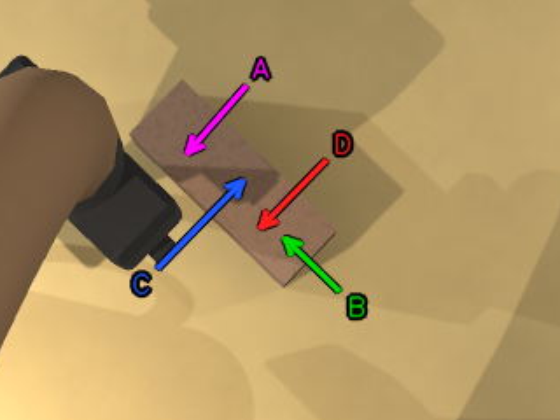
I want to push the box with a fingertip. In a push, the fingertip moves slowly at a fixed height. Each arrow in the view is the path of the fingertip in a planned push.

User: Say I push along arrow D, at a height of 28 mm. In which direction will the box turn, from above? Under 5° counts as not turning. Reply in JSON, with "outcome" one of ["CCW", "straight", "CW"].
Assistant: {"outcome": "CW"}
